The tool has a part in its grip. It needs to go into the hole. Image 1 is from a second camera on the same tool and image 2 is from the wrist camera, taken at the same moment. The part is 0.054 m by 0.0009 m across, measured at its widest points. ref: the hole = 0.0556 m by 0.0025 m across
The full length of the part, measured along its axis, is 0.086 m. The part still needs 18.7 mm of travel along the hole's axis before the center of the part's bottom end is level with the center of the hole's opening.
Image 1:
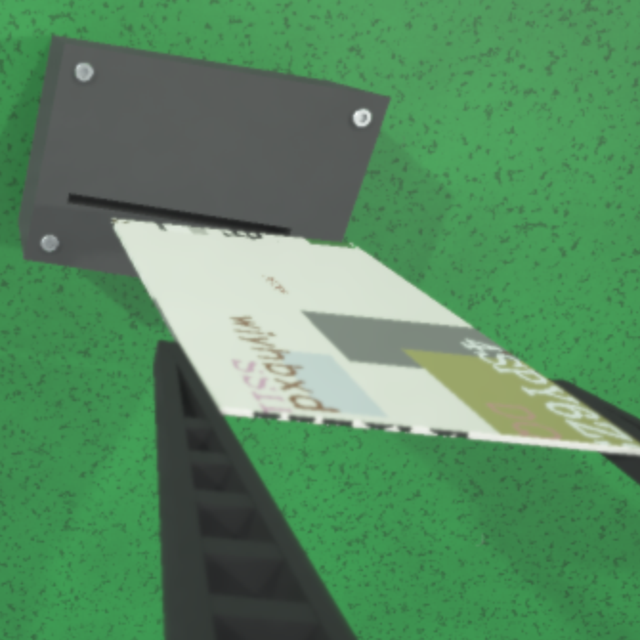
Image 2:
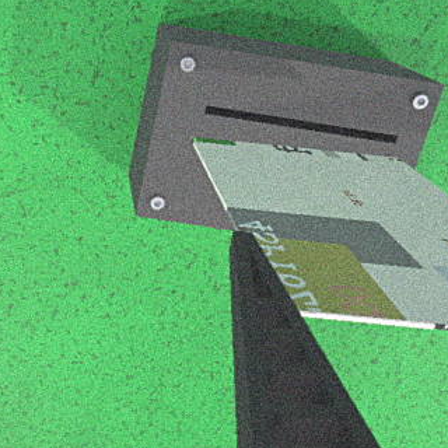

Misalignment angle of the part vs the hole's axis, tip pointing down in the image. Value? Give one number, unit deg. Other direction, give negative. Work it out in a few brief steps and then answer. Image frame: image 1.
Tip at [231, 232]
50 mm back along its center line: [319, 319]
If it were straight, that would be at [319, 319]
The difference has a component of 0.0 px up in the image
At about 5.71 px/mm, that's 0.0 / 5.71 = 0.0 mm
Its back end leans asin(0.0 / 50) = 0° that way
=> 0
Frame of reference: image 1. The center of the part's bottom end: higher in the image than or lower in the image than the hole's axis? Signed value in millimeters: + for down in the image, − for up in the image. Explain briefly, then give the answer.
Tip at [231, 232], hole at [179, 215]
Gap along the axis ≈ 18.7 mm
Pushed straight in, it lands at [209, 211]
Its miss has a component of 5.0 px up in the image
Scale that way ≈ 4.0 px/mm
Offset = 5.0 / 4.0 = 1.2 mm
=> -1.2
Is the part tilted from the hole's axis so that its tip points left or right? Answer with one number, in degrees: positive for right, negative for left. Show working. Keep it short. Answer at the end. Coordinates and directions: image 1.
Tip at [231, 232]
50 mm back along its center line: [319, 319]
If it were straight, that would be at [319, 319]
The difference has a component of 0.0 px right
At about 6.13 px/mm, that's 0.0 / 6.13 = 0.0 mm
Its back end leans asin(0.0 / 50) = 0° that way
=> 0
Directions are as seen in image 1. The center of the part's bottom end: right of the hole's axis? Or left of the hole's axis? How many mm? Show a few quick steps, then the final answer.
Tip at [231, 232], hole at [179, 215]
Gap along the axis ≈ 18.7 mm
Pushed straight in, it lands at [209, 211]
Its miss has a component of 29.2 px right
Scale that way ≈ 4.11 px/mm
Offset = 29.2 / 4.11 = 7.1 mm
=> right, 7.1 mm
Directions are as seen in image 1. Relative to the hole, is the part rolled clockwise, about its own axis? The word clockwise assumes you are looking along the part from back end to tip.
no
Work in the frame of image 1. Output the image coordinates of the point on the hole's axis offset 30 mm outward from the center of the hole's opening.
[212, 253]
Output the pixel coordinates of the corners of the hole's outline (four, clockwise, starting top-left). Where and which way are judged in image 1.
[69, 193], [291, 228], [288, 238], [67, 203]
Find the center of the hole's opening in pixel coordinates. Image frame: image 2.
[301, 124]
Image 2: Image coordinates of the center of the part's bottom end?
[294, 148]
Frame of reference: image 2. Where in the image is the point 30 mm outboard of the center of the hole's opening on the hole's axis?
[337, 158]
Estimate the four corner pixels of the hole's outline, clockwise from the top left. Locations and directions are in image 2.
[206, 105], [398, 135], [395, 143], [204, 113]
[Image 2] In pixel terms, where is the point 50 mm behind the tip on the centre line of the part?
[368, 227]
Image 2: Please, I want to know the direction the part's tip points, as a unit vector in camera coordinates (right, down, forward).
[0.02, -0.36, 0.93]
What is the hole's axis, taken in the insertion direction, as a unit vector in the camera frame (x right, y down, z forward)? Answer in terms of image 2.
[0.02, -0.36, 0.93]
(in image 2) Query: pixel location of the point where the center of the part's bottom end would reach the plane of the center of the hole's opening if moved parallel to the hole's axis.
[275, 128]
